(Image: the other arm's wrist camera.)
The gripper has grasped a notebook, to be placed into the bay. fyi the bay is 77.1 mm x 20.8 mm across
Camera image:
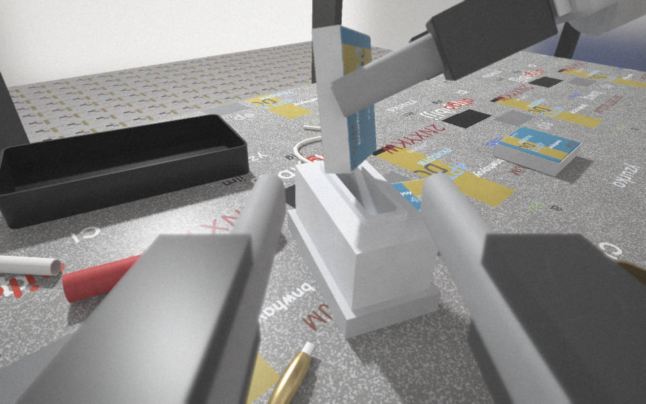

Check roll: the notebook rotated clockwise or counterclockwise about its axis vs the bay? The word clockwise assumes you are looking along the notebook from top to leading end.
Clockwise
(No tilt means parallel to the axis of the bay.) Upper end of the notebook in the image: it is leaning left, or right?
left
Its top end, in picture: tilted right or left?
left
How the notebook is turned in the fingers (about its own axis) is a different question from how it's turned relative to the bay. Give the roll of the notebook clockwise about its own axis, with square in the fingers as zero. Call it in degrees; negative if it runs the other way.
12
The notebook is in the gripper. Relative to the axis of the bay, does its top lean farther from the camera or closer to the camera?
Farther
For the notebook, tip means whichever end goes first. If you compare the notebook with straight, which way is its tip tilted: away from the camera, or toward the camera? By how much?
Toward the camera, 15 degrees
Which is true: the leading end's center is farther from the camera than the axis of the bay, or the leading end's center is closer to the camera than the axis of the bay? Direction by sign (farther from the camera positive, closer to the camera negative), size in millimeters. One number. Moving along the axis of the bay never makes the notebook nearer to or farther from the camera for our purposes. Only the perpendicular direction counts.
1
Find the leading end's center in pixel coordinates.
(353, 160)
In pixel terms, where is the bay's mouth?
(359, 184)
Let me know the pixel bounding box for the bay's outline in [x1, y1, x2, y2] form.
[325, 159, 399, 216]
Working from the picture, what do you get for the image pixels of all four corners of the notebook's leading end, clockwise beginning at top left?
(325, 173), (355, 151), (375, 150), (351, 173)
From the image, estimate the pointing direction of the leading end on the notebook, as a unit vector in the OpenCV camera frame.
[0.09, 0.95, 0.29]
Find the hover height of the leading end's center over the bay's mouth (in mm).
18
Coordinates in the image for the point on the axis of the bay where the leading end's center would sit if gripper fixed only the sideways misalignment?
(360, 161)
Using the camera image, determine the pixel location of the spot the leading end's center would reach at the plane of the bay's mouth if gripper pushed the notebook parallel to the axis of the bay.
(351, 183)
